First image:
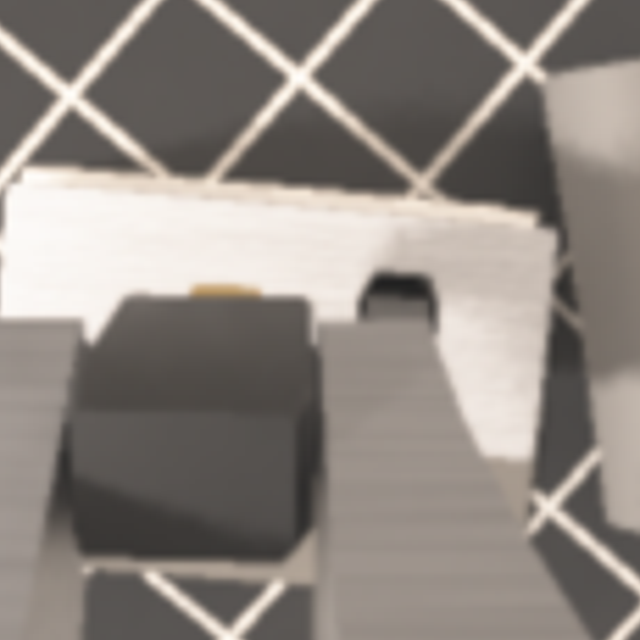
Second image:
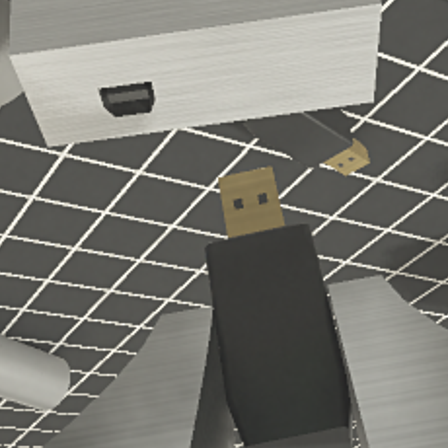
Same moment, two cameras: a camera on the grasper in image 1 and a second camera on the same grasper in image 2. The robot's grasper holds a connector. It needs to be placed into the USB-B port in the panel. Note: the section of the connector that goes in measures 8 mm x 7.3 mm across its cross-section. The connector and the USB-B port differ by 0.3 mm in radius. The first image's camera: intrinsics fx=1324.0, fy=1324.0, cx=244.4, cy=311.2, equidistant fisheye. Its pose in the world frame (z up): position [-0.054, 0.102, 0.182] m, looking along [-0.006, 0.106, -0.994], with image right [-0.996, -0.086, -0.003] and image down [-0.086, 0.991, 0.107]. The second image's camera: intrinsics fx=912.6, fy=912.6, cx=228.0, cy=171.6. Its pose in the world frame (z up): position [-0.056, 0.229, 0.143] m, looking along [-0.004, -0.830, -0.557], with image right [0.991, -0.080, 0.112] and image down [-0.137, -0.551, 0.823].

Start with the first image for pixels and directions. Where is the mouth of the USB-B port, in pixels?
[398, 310]
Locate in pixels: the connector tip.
[225, 326]
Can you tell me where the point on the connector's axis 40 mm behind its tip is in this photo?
[184, 481]
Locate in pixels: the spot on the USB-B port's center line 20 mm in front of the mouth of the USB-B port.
[424, 335]
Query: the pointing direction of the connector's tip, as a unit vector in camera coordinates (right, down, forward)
[0.04, -0.21, 0.98]
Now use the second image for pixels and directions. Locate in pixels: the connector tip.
[248, 186]
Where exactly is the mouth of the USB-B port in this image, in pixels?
[128, 100]
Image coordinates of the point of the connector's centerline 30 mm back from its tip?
[283, 367]
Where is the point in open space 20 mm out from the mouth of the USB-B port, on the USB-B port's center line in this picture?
[135, 205]
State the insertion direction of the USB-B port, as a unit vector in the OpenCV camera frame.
[-0.11, -0.82, 0.56]
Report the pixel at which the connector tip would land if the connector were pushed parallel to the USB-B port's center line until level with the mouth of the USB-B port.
[233, 82]
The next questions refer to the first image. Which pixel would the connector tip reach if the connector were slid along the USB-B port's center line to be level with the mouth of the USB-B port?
[229, 303]
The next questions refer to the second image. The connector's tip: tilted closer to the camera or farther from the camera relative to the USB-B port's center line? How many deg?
Farther, 6 deg
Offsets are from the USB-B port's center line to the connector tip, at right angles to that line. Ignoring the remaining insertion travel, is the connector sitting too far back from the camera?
No.
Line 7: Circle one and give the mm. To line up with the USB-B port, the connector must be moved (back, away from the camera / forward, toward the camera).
Back, away from the camera, 1.7 mm
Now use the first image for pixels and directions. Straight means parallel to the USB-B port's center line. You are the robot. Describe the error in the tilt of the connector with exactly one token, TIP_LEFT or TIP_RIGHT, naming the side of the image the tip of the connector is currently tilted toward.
TIP_RIGHT
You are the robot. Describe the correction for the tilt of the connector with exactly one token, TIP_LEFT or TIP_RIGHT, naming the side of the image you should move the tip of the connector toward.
TIP_LEFT
